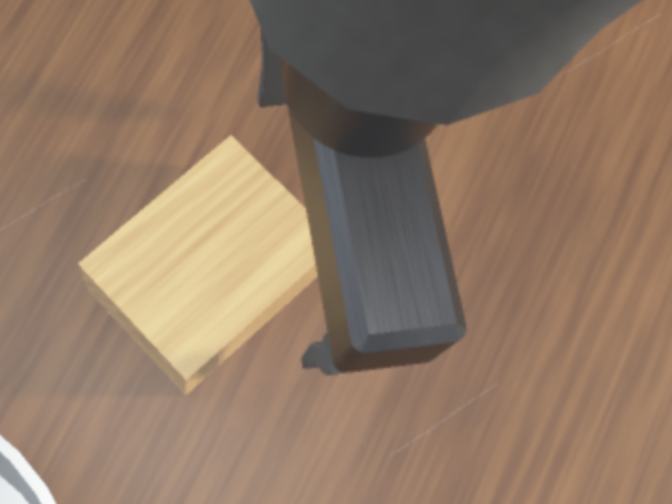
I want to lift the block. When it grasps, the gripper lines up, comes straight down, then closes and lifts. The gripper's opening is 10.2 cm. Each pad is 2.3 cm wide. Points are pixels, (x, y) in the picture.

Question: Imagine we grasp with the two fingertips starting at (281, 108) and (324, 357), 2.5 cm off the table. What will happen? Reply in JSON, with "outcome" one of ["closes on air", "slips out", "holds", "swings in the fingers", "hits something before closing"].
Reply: {"outcome": "slips out"}
